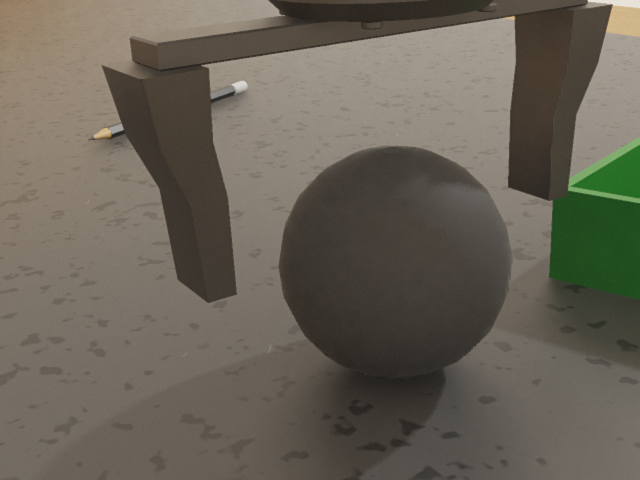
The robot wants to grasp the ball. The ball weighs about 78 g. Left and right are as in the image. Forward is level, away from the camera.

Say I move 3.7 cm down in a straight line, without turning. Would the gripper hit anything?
Yes
